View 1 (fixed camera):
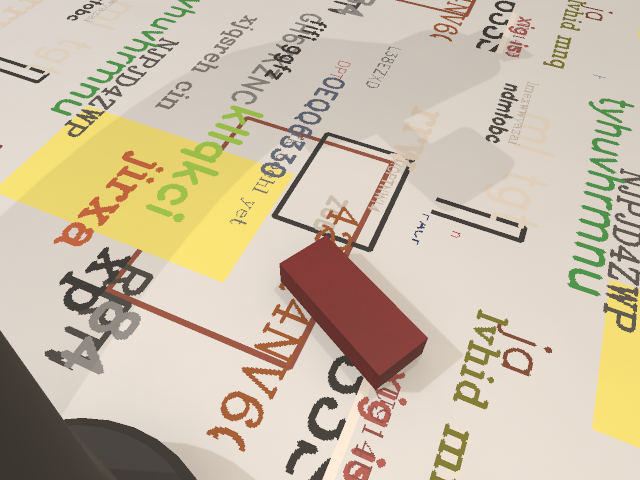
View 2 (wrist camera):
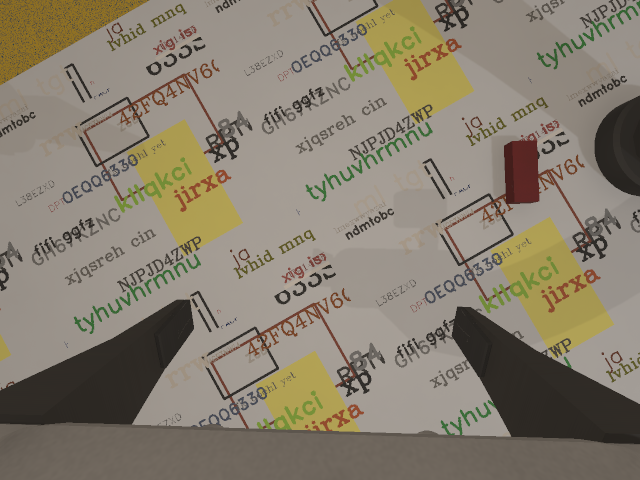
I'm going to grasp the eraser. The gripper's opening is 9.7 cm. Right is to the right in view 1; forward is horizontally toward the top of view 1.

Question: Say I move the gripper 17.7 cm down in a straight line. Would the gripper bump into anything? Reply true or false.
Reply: true
